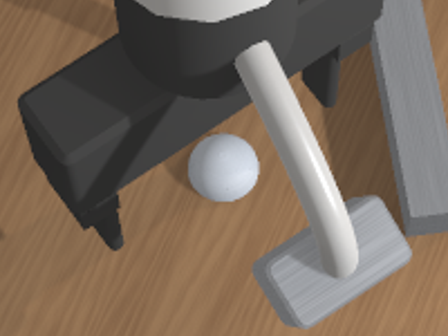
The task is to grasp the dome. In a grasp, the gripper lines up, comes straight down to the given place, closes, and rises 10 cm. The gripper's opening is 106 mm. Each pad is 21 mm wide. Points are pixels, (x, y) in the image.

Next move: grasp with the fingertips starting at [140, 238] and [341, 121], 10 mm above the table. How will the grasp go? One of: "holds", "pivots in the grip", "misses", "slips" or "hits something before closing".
slips
